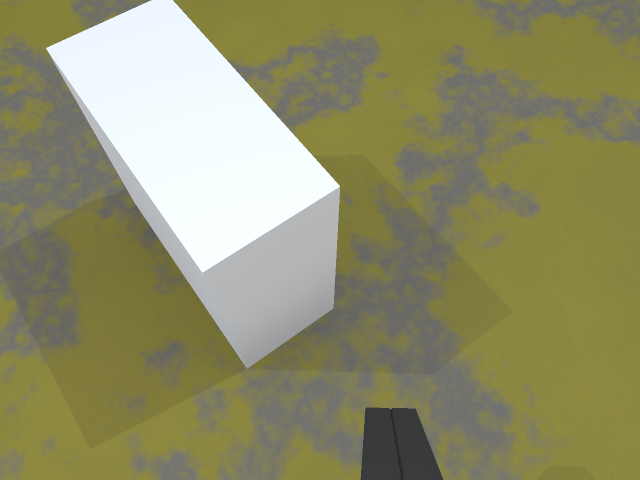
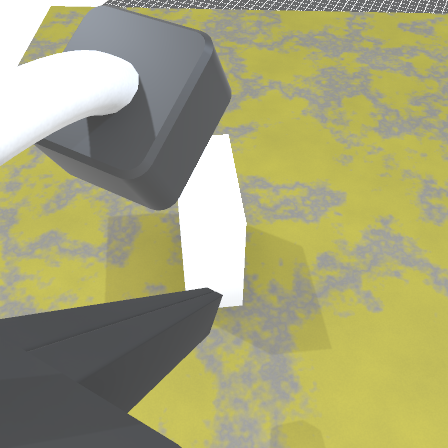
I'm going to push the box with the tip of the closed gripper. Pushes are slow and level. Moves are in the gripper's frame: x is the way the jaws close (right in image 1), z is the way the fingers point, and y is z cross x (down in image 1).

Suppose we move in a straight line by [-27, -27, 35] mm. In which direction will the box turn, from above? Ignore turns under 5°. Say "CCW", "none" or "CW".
none

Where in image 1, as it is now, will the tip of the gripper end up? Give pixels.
[240, 204]

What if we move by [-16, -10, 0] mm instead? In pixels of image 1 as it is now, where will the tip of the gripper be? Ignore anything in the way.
[281, 390]
